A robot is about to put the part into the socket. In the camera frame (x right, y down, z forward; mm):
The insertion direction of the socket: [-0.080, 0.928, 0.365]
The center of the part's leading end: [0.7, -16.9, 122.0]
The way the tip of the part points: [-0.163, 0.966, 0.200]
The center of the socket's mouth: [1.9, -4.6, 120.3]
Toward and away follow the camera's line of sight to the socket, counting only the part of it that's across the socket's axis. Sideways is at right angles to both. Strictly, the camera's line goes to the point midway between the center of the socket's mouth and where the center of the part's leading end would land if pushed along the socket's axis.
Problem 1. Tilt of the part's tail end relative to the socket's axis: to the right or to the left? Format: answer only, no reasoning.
Right
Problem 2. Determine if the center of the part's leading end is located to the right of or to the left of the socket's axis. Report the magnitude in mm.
2 mm left
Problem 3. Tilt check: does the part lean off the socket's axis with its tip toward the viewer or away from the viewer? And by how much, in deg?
10 degrees toward
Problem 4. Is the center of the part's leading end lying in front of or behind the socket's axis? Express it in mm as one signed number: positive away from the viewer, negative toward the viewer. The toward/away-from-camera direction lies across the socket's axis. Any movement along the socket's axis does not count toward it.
6
